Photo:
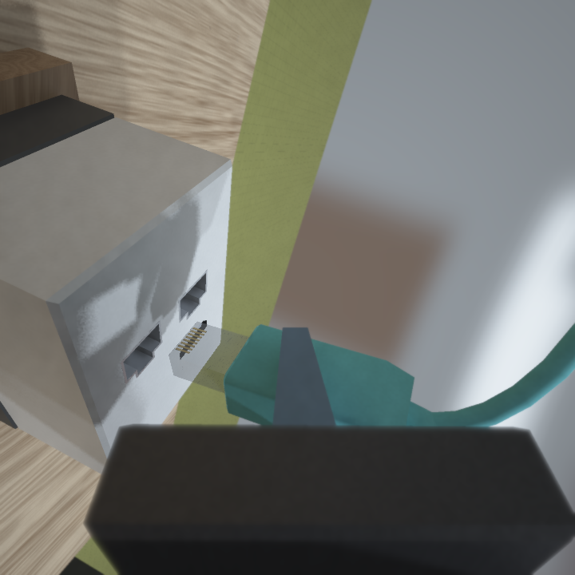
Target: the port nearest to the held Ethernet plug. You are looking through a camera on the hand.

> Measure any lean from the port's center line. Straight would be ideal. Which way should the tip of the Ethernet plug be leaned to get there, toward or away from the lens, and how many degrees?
Toward the lens, 8°

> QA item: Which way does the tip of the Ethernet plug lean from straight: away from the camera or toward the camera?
The tip leans 8° away from the camera.

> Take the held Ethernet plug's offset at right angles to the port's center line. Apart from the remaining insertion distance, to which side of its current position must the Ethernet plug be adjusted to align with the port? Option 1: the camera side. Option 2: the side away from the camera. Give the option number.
1

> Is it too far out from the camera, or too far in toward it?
Too far out from the camera, 1 mm.

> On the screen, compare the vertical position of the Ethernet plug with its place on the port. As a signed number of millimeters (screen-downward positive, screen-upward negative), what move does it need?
+5 mm

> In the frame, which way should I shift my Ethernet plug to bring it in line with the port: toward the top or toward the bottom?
bottom

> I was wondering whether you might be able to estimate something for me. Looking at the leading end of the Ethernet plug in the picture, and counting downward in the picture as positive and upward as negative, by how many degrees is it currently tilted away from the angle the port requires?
+6°

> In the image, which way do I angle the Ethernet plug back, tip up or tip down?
Tip up
